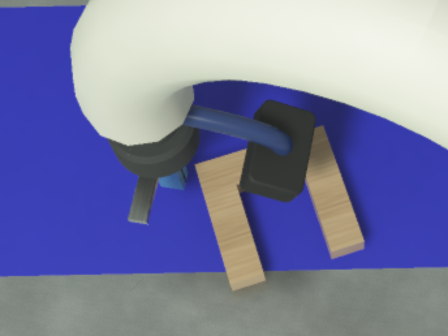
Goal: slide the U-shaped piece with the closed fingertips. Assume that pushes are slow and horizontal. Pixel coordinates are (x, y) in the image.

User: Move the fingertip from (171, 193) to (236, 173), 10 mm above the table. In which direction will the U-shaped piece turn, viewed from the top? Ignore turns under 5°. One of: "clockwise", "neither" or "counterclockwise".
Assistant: clockwise
